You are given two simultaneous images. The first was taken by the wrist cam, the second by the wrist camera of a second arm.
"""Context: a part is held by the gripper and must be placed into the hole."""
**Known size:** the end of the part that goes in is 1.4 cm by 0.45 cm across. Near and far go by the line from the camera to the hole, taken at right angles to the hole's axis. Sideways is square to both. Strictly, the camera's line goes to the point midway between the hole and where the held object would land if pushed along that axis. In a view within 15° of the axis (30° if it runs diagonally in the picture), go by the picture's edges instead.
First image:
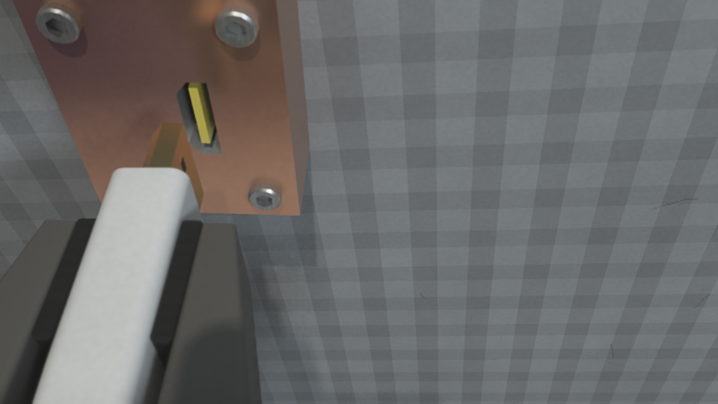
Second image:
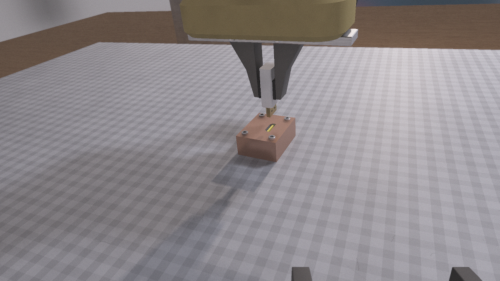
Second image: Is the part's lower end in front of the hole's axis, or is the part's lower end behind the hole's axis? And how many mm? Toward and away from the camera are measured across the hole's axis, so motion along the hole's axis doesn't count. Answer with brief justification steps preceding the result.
The second image: tip at [270, 113], hole at [270, 127]
The first image: tip at [178, 158], hole at [198, 120]
Let g be the gap along the axis, d the offset away from the second image's camera, and s the offset to the right in the second image
s ≈ 1.3 mm
In the second image it looks 11.3 mm out along the axis: 0.88 g + 0.47 d = 11.3
In the first image it looks 5.9 mm out along the axis: 0.7 g - 0.49 d - 0.52 s = 5.9
Solving: g = 11.3 mm, d = 2.8 mm
So: behind, 2.8 mm

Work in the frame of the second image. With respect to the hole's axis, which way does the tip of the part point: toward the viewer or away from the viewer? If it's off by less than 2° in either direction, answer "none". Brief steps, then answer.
If it were straight, the part would be seen about 64° from end-on
It's seen about 63° from end-on
Its rear end leans 64 - 63 = 1° toward the viewer, so its tip points away from the viewer
So: none

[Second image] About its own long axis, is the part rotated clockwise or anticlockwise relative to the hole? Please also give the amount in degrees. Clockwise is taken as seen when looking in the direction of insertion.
anticlockwise, 1°

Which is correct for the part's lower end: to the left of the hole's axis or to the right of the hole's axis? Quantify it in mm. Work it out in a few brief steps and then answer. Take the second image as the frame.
Tip at [270, 113], hole at [270, 127]
Gap along the axis ≈ 11.4 mm
Pushed straight in, it lands at [271, 125]
Its miss has a component of 1.5 px to the right
Scale that way ≈ 1.2 px/mm
Offset = 1.5 / 1.2 = 1.2 mm
So: right, 1.2 mm
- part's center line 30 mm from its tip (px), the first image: [124, 355]
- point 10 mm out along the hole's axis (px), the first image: [184, 167]
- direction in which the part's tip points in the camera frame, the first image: [0.03, -0.76, 0.65]
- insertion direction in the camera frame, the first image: [0.04, -0.75, 0.66]
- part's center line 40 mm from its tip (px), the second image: [268, 66]
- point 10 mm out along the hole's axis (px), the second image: [269, 116]
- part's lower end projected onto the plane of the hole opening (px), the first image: [194, 104]
